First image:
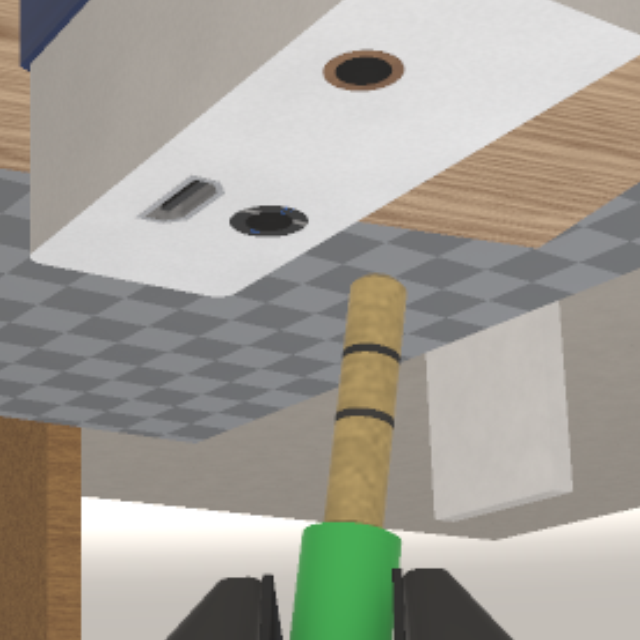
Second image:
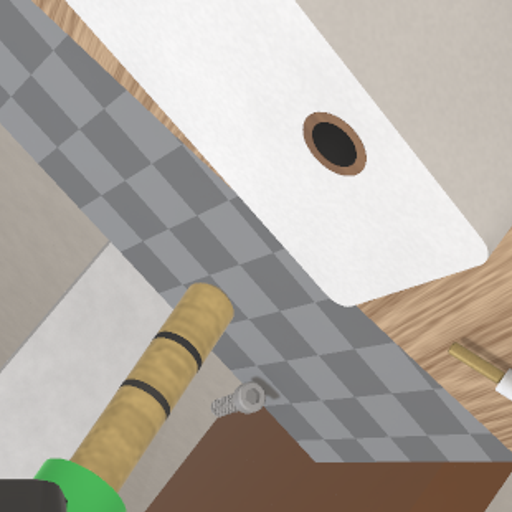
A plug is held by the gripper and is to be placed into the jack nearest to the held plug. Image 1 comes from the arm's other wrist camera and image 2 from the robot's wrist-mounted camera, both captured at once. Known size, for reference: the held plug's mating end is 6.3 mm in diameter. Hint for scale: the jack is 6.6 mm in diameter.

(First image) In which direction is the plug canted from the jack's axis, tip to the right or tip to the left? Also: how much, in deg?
right, 8 degrees
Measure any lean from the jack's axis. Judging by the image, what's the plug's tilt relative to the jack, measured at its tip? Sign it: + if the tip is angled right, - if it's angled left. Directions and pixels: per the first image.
8°
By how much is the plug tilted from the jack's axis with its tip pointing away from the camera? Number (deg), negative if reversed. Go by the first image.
8
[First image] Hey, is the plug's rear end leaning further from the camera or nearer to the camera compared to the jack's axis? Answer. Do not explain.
nearer
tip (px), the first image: (379, 282)
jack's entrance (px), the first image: (363, 71)
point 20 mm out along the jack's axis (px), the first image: (371, 235)
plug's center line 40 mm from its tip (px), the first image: (342, 630)
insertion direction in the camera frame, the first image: [-0.04, -0.98, 0.19]
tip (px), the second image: (214, 298)
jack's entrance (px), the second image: (334, 144)
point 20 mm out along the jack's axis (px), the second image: (241, 260)
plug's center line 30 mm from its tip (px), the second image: (84, 490)
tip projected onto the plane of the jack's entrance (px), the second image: (334, 148)
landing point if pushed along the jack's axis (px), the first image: (369, 70)
